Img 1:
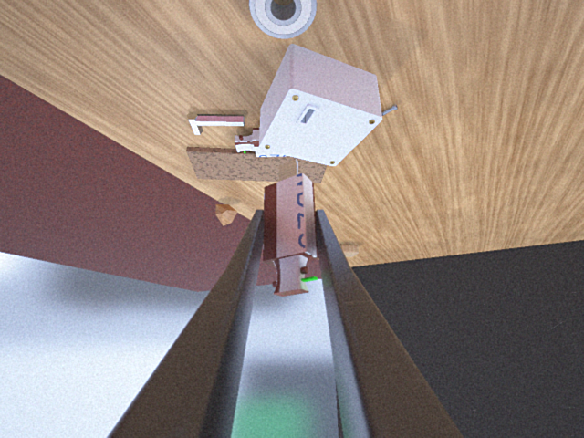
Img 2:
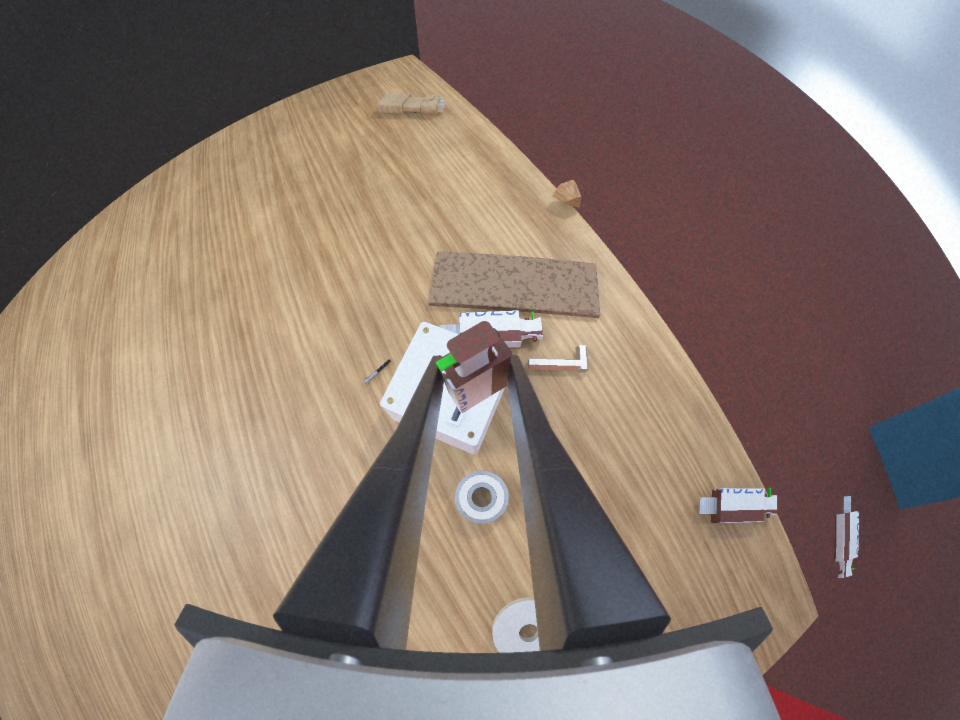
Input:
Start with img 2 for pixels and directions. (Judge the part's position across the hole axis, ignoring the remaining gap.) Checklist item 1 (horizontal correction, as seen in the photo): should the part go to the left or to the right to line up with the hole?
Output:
Left
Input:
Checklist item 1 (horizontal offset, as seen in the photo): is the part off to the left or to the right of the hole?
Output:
Right
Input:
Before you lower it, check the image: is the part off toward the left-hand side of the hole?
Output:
No
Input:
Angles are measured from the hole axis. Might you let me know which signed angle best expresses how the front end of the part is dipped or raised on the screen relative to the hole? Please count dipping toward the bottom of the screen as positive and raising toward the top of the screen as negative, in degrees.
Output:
-3°
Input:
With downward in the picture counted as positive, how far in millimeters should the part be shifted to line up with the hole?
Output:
-1.6 mm
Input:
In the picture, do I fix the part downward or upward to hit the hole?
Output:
Fix it upward in the picture.
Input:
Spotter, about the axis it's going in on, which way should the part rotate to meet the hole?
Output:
Counterclockwise
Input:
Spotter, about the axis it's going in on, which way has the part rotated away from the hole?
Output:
Clockwise
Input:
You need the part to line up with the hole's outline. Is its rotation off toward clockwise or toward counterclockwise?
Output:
It's off toward clockwise.
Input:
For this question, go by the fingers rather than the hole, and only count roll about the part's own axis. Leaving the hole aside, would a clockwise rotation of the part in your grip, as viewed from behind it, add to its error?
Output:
No
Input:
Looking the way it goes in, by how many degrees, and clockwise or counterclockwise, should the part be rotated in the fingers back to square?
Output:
It should be rotated 32° clockwise back to square.
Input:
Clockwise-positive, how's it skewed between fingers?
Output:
-32°
